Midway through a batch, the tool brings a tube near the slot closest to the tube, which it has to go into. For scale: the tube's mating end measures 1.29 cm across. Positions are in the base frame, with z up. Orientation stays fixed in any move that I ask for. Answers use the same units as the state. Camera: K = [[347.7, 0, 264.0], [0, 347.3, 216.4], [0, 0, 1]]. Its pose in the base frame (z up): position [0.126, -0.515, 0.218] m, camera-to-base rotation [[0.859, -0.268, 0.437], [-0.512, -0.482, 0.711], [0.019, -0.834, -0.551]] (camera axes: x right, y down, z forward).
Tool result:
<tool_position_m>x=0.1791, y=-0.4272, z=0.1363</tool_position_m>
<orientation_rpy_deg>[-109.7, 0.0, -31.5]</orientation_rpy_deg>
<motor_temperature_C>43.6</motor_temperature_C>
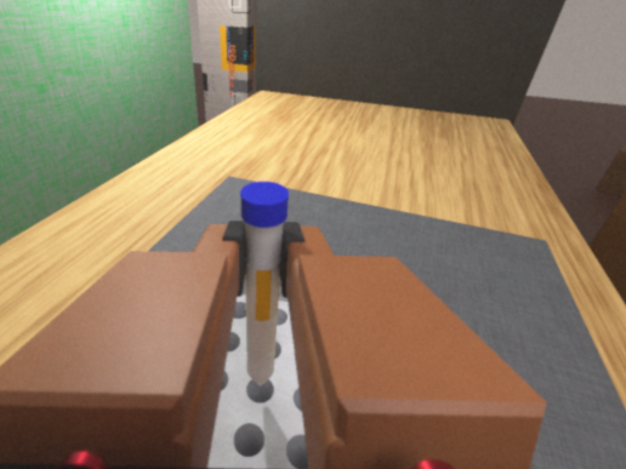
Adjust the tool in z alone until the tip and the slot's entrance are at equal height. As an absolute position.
x=0.1791, y=-0.4272, z=0.1303

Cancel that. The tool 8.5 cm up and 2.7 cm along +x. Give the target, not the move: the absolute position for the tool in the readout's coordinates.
x=0.2061, y=-0.4272, z=0.2213
